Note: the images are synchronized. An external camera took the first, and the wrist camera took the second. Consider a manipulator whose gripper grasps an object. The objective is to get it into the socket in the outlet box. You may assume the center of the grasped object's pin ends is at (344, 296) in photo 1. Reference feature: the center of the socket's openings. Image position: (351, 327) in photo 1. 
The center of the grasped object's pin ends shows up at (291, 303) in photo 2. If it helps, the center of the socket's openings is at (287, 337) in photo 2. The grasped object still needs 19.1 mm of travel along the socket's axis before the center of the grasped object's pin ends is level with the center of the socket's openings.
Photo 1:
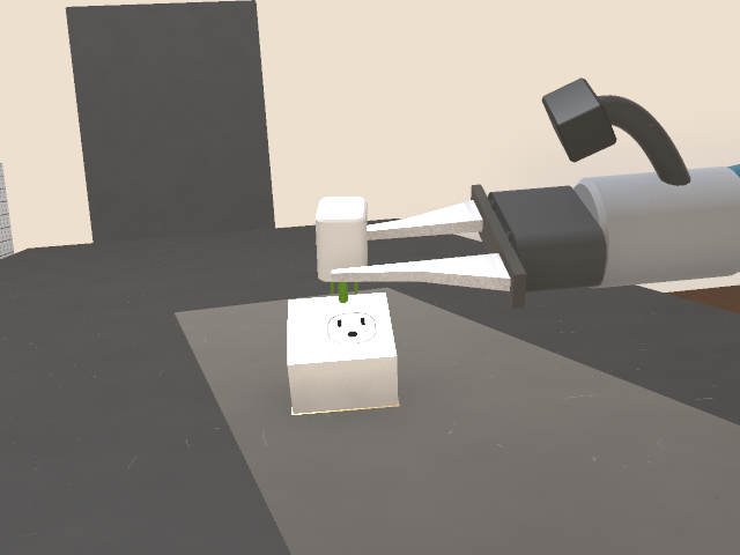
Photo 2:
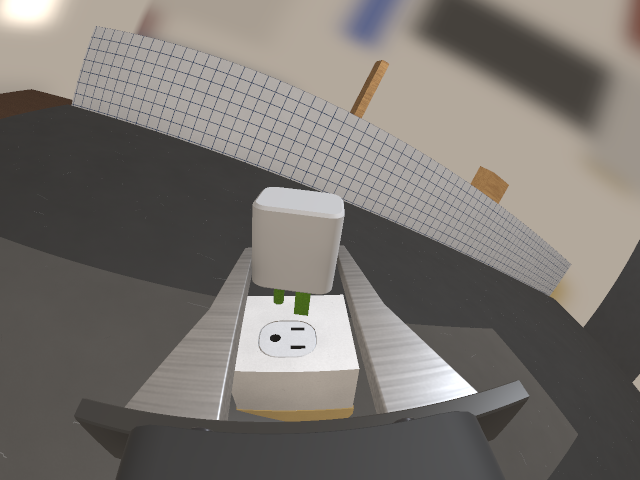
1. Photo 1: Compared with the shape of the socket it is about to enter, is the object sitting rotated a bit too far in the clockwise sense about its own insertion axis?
Yes
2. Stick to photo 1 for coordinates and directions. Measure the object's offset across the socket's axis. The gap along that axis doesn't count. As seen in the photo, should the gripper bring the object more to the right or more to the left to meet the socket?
It should bring it more to the right.
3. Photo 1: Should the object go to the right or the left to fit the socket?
It should go to the right.
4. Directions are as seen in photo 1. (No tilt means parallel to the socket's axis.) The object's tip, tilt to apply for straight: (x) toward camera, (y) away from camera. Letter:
y
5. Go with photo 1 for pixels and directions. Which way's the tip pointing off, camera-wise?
Toward the camera.
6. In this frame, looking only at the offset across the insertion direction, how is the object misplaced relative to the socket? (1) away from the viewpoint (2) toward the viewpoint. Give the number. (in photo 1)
1
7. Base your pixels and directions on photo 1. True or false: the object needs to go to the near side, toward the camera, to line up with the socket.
True
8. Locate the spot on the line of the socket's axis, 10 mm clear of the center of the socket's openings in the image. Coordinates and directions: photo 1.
(350, 312)
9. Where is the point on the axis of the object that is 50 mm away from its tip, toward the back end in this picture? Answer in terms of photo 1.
(341, 208)
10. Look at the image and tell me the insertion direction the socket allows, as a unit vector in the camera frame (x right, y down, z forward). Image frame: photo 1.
[0.04, 0.84, 0.54]
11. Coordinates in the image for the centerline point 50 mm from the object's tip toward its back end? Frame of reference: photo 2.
(300, 200)
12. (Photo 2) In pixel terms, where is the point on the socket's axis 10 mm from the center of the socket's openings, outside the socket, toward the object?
(286, 323)
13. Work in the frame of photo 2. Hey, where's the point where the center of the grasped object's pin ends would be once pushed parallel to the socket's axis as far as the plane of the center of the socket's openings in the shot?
(292, 333)
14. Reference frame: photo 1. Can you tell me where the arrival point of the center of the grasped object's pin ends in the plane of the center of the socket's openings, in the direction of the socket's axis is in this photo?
(345, 325)
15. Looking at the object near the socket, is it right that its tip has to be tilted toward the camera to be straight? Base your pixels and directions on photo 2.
Yes
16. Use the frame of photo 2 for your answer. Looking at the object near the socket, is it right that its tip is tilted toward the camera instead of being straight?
No
